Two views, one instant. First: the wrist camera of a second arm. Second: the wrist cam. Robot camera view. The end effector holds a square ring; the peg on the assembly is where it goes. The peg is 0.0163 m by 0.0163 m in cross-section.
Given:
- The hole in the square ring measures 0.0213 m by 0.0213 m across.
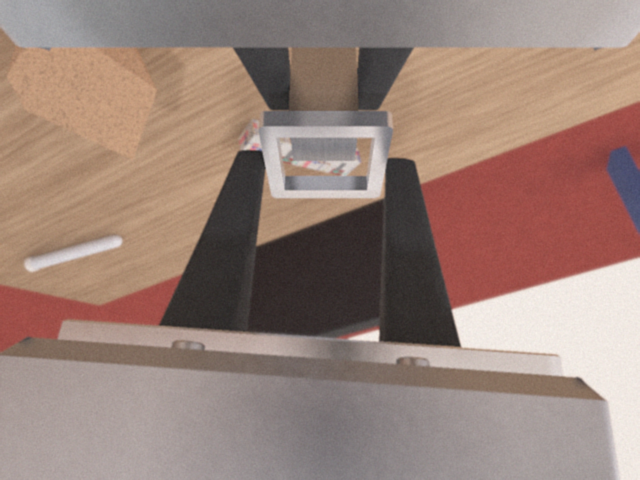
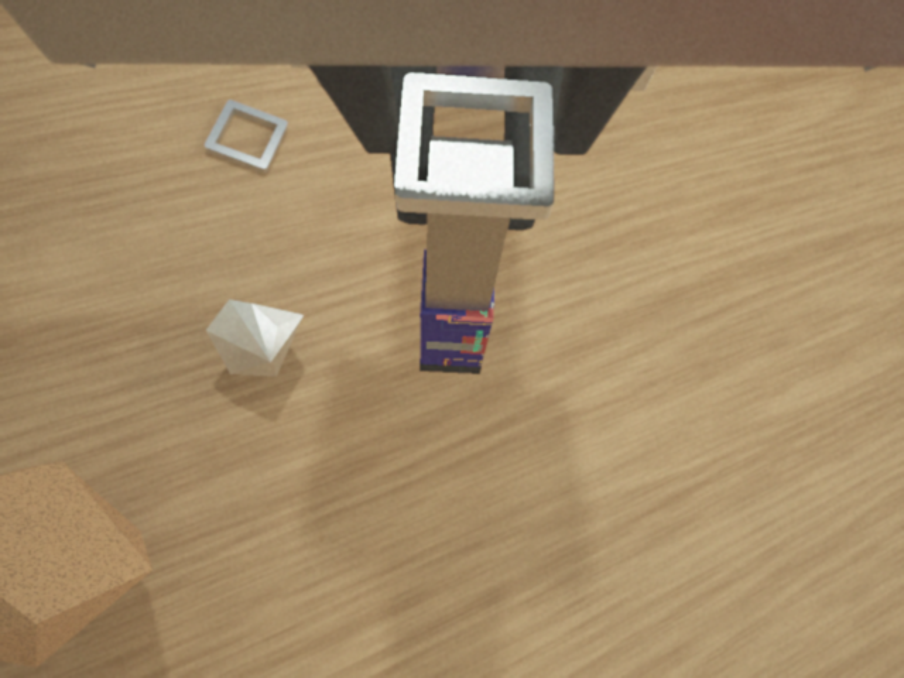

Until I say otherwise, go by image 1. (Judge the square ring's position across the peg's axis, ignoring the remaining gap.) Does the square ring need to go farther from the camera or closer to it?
Farther from the camera, by 1 mm.
